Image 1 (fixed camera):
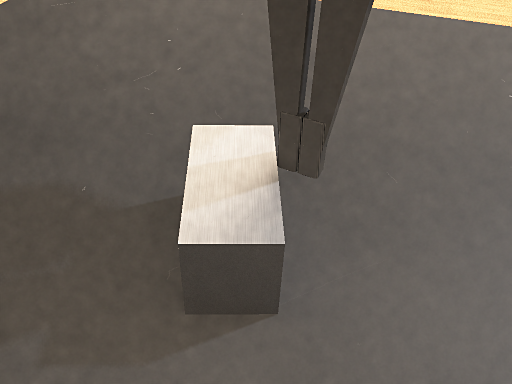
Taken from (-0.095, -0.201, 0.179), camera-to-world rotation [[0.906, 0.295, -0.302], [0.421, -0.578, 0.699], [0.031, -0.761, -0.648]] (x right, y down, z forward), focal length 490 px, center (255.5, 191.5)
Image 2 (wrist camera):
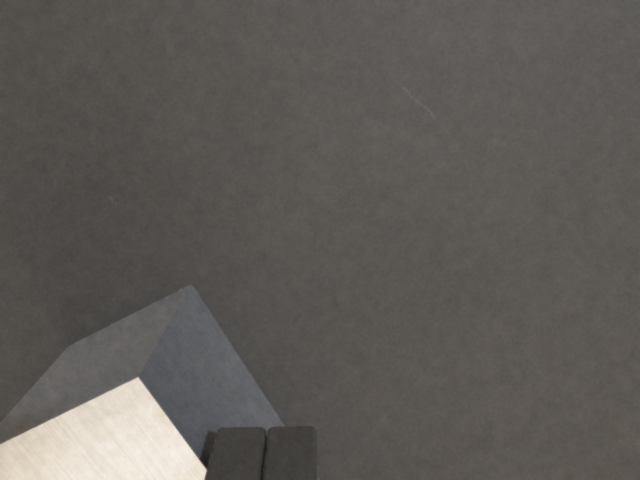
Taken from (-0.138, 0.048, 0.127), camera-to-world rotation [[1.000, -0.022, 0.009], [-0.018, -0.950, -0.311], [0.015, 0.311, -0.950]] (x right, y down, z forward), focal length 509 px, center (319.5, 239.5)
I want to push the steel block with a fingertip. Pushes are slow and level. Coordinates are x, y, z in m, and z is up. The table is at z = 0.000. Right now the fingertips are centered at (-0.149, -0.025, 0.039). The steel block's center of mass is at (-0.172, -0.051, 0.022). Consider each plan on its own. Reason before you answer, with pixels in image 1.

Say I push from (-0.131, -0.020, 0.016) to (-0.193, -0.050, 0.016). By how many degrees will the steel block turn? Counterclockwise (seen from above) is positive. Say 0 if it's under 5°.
Center of mass: (232, 212)
Path: (333, 210) to (194, 209)
Looking along the push, its line passes 0.009 m right of the center of mass.
Pushing on the right turns it counterclockwise.
Answer: 53

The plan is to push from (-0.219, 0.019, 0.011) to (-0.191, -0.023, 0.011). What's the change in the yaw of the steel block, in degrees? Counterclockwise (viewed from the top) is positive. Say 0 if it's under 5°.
Center of mass: (232, 212)
Path: (215, 133) to (224, 185)
Looking along the push, its line passes 0.001 m right of the center of mass.
That leaves almost no lever to turn it.
Answer: 0
